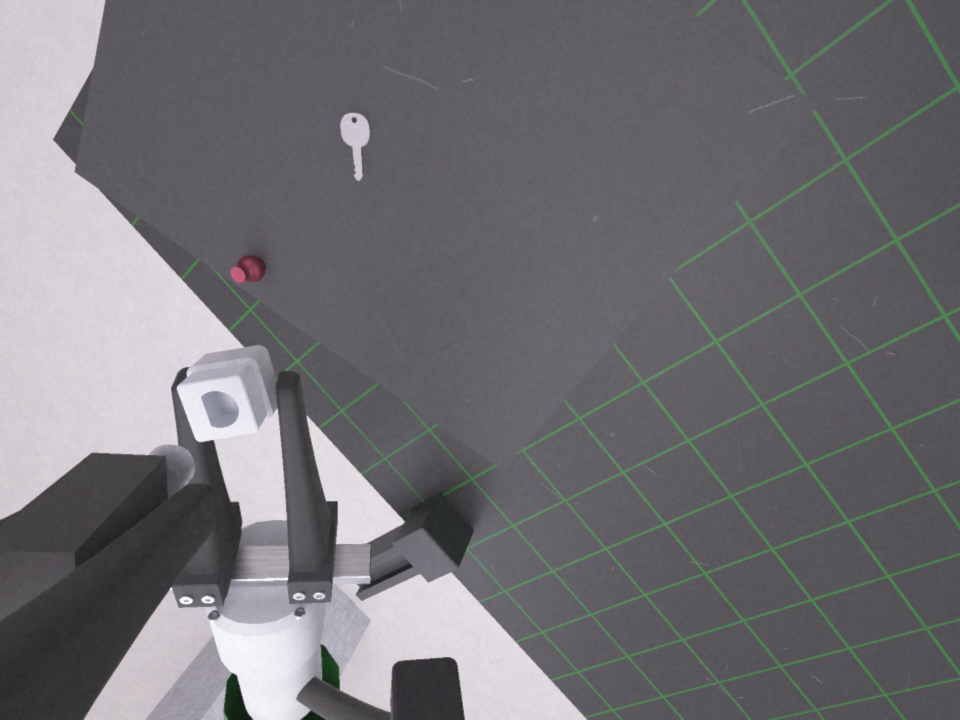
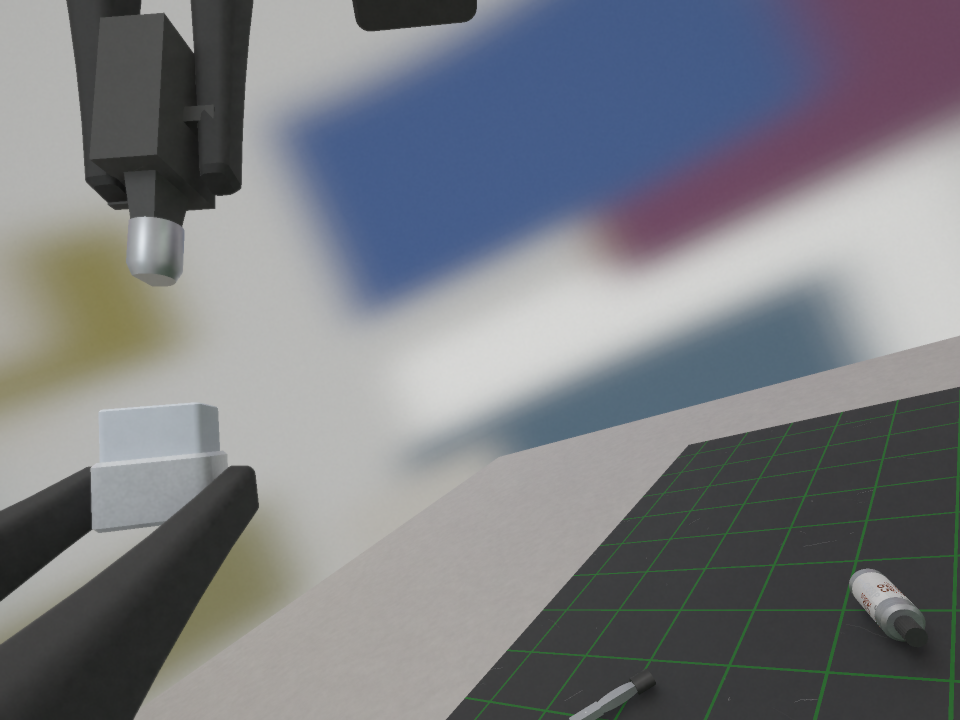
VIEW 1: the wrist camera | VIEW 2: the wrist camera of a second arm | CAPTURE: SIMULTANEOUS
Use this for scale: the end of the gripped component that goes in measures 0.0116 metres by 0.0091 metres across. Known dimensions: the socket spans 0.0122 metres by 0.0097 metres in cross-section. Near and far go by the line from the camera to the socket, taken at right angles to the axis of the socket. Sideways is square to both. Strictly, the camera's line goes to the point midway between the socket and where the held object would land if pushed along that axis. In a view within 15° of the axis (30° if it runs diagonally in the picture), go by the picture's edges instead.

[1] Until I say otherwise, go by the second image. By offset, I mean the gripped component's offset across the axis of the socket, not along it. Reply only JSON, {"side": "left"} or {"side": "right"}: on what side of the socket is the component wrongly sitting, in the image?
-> {"side": "left"}

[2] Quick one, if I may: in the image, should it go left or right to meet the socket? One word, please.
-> right

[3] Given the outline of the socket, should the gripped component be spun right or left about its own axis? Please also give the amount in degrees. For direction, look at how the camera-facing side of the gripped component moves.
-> 15° right

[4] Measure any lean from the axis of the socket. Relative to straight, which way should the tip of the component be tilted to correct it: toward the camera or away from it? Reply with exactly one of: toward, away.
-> away

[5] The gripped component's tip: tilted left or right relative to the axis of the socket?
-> left

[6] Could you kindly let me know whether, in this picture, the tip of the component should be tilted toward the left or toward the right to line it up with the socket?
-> The tip should be tilted toward the right.

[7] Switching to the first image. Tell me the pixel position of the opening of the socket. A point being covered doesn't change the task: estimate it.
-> (217,409)

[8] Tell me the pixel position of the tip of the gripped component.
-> (174,461)

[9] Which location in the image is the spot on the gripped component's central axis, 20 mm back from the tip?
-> (138,501)

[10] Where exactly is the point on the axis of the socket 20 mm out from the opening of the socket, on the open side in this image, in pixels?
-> (191,442)

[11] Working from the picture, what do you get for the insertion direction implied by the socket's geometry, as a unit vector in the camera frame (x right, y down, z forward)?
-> [-0.07, -0.35, 0.93]

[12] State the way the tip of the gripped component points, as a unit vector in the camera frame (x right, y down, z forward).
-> [-0.12, -0.28, 0.95]

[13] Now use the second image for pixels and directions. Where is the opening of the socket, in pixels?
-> (163,408)

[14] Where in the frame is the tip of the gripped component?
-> (153,280)

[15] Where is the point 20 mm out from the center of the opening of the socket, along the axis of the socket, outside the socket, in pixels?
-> (159,318)

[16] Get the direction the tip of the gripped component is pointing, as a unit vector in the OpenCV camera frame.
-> [0.06, 0.98, -0.19]

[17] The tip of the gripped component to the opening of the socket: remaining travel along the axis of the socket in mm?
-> 28.7 mm

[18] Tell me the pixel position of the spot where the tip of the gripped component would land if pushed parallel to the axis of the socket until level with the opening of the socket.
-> (158,408)

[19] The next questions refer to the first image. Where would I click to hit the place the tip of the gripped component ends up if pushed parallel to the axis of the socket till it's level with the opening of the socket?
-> (215,411)

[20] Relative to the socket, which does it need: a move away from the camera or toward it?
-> toward

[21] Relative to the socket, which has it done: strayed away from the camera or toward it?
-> away
